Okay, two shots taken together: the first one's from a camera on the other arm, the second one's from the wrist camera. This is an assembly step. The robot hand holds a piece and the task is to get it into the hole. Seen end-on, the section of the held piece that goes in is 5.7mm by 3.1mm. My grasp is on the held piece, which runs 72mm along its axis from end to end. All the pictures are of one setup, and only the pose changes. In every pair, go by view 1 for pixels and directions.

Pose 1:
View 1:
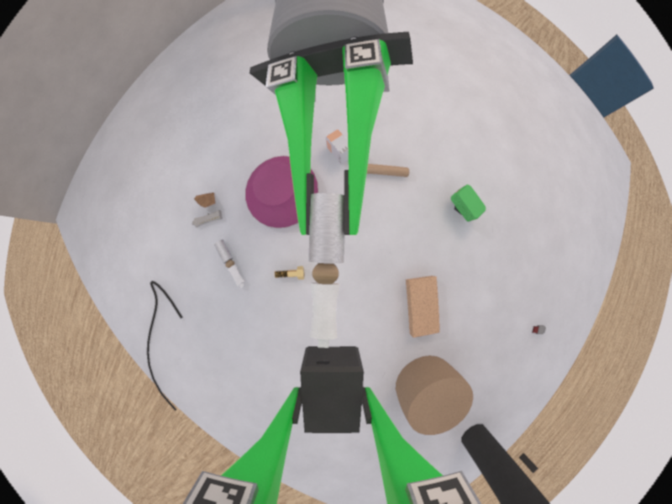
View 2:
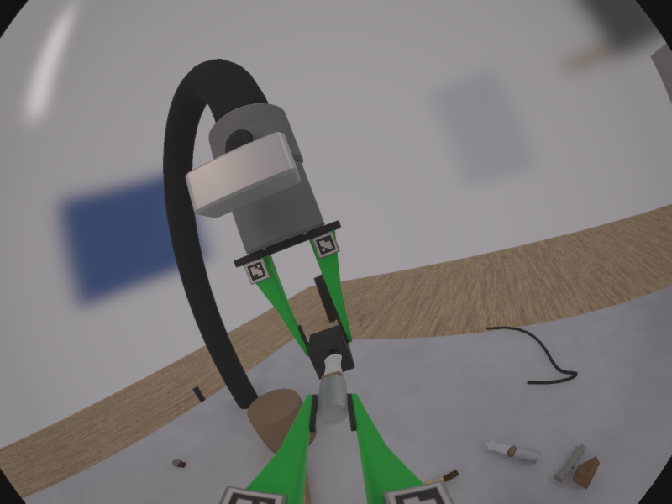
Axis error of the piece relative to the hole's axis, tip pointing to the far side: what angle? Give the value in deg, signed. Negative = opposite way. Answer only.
-1
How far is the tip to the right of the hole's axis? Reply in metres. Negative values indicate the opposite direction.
0.000
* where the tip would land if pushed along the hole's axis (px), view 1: [323, 362]

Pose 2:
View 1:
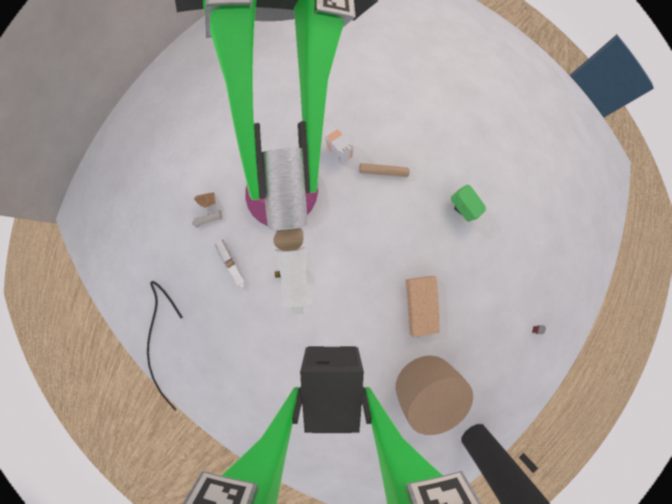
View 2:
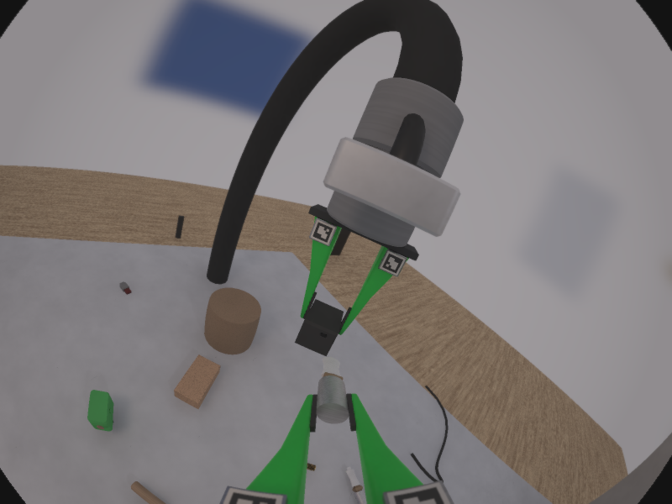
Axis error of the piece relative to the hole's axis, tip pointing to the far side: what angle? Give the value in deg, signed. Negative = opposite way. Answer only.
16
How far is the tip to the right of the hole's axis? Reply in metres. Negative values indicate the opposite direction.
-0.011
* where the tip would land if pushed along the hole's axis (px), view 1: [300, 362]

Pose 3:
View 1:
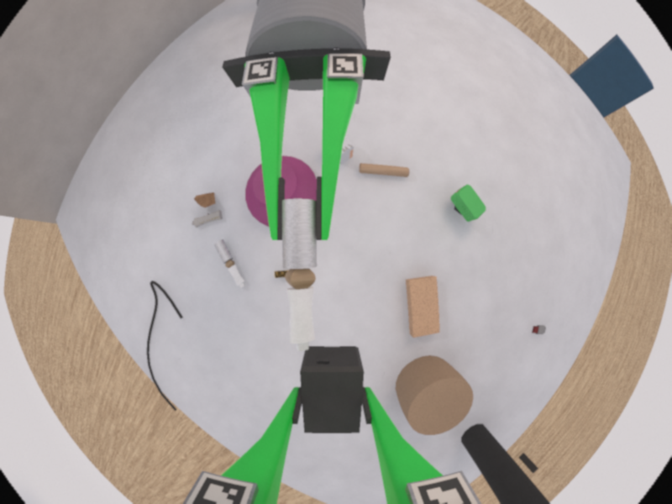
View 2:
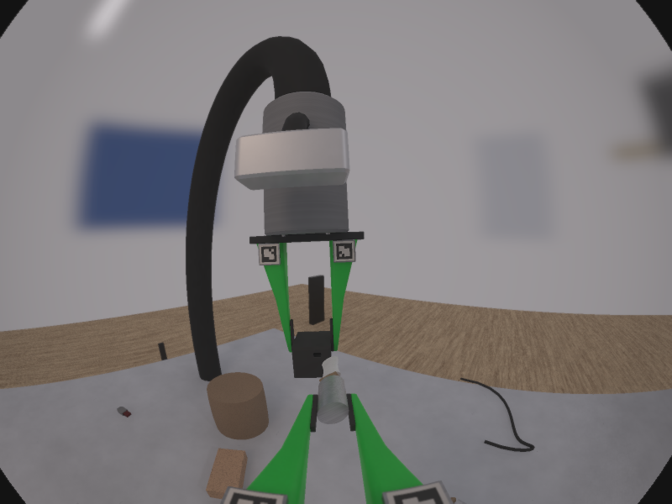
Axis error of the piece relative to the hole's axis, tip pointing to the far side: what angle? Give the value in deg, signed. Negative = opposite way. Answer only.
0
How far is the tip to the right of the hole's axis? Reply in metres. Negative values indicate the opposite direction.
-0.010
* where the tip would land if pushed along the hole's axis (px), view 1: [303, 360]

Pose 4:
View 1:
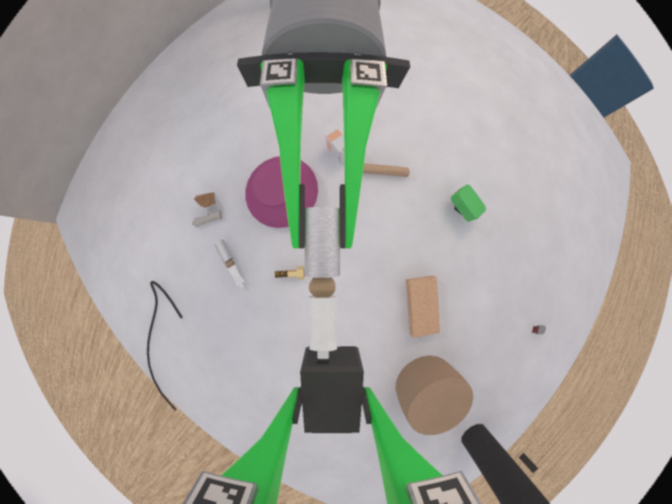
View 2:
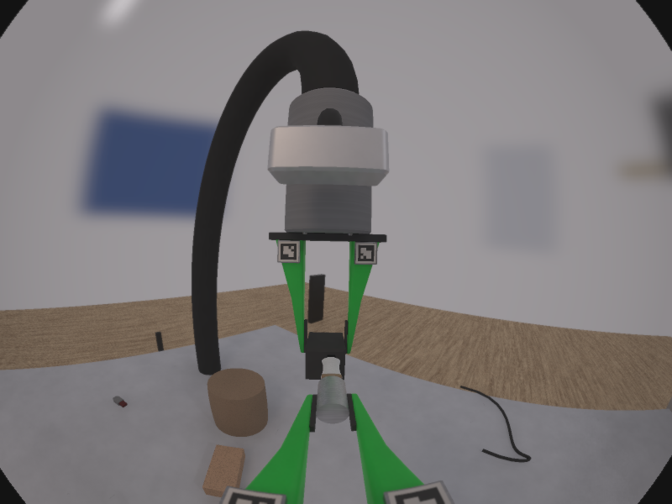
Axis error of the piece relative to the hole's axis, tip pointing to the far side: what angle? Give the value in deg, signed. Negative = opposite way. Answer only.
0
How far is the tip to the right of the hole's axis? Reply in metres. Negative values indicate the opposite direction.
0.000
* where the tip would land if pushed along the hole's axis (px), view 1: [323, 362]
